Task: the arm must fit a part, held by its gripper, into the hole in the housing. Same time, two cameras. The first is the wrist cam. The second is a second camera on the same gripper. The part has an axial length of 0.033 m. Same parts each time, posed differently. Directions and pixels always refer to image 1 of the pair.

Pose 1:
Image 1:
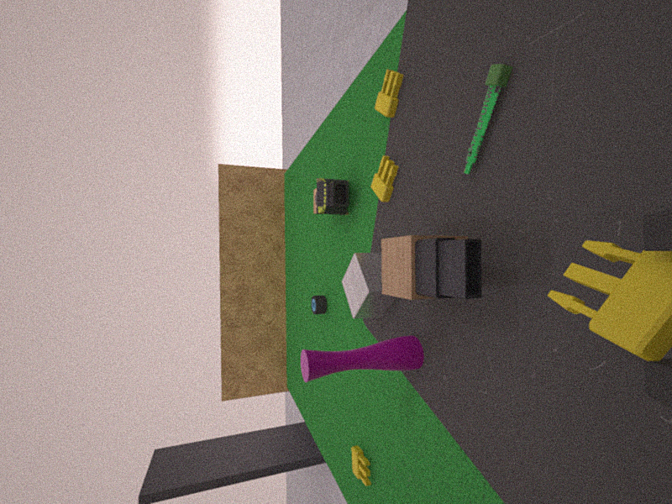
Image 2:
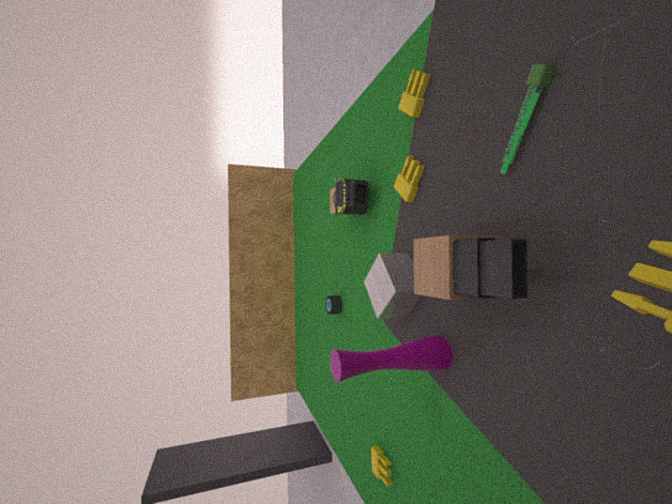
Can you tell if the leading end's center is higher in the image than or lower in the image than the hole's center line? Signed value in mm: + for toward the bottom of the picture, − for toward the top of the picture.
0.0

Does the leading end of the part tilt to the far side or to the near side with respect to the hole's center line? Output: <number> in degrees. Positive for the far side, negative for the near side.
+13

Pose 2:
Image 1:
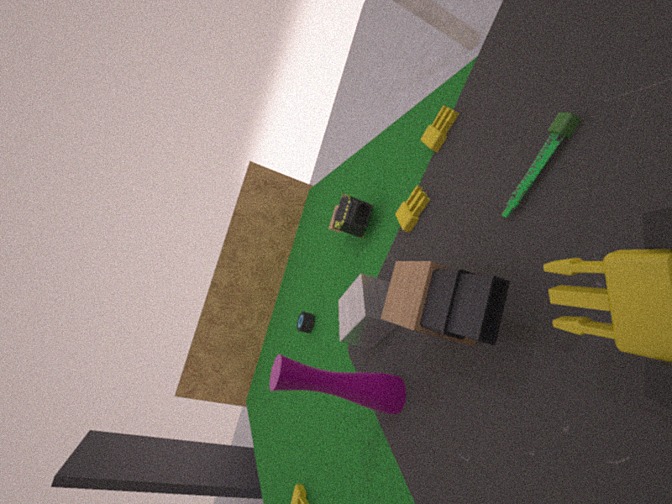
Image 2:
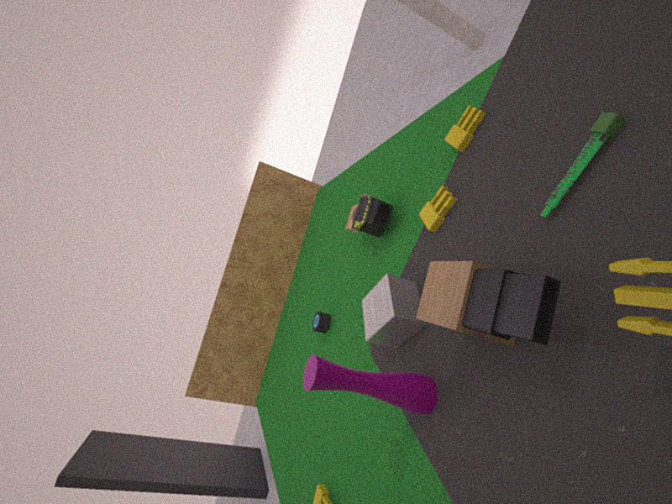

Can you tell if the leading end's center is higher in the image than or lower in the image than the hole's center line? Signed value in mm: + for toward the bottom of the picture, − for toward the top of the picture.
-9.2

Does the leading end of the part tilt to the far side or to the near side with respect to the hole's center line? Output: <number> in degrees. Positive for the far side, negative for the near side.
0

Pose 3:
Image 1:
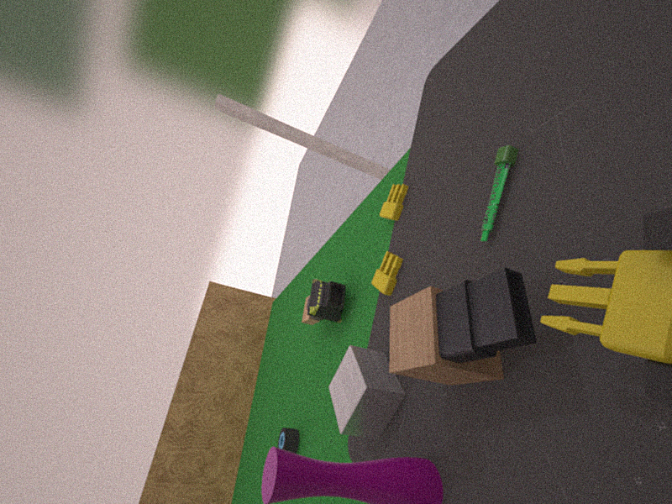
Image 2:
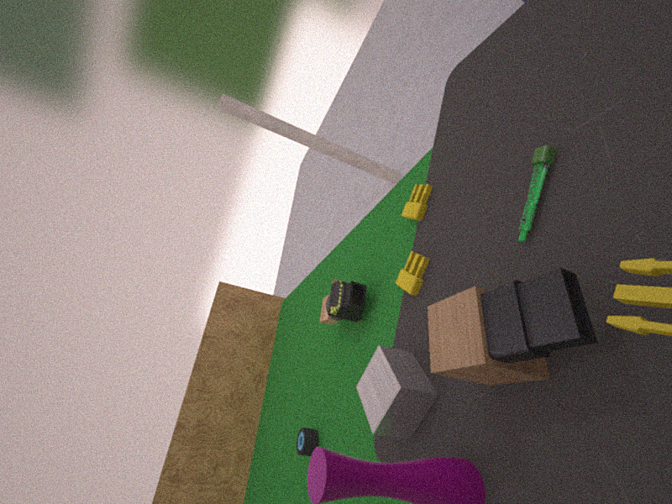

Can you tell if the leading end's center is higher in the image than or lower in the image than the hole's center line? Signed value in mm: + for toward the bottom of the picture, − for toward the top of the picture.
+0.4

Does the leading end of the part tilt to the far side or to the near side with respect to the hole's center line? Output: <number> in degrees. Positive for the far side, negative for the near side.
+11

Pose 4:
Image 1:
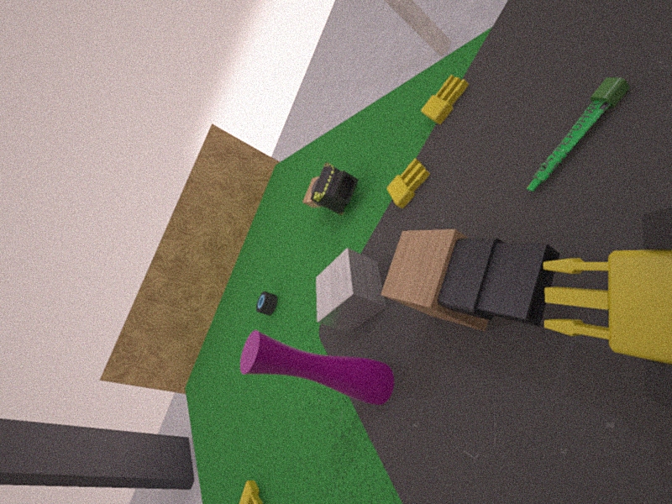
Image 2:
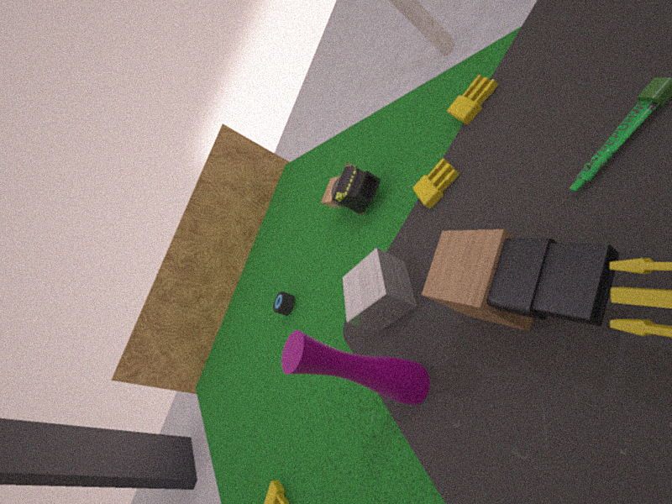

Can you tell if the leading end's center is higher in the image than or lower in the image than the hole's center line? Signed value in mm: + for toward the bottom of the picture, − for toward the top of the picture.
+2.8

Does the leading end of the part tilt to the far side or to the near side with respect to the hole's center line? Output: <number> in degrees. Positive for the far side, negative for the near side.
+4

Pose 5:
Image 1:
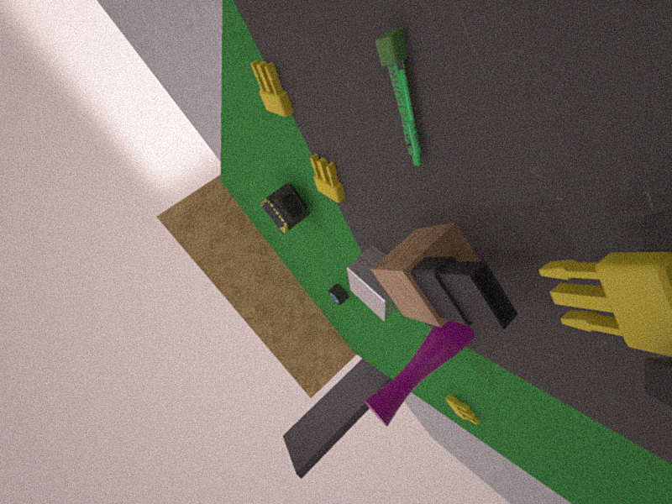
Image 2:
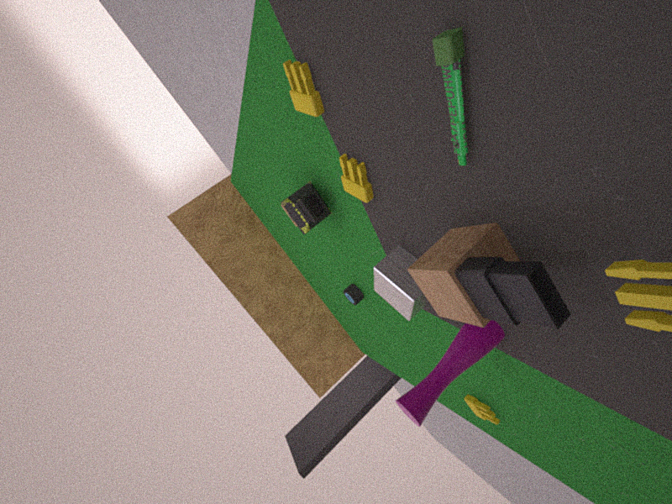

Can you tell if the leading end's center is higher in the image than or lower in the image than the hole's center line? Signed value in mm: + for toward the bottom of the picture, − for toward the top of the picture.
-3.4

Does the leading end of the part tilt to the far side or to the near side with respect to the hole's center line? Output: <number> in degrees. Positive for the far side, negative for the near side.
+2

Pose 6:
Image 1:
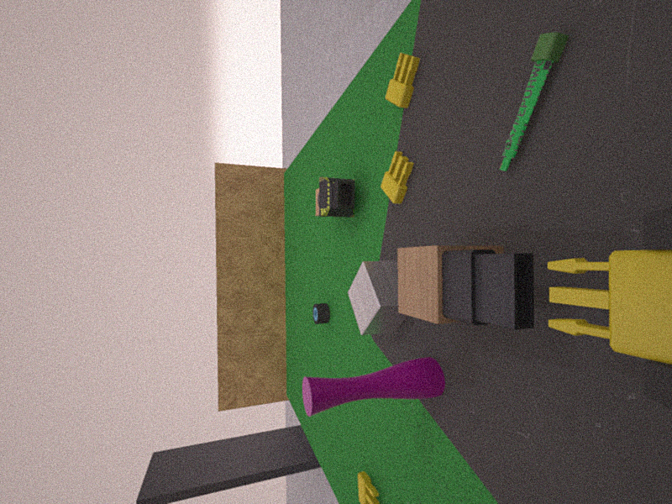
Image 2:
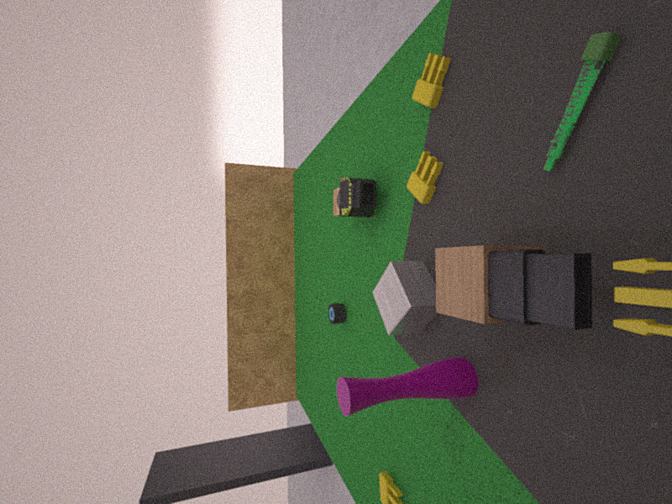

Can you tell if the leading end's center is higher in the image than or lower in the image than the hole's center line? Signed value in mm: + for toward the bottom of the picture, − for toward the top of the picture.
0.0

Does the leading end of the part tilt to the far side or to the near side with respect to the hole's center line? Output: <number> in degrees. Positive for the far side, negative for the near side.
0
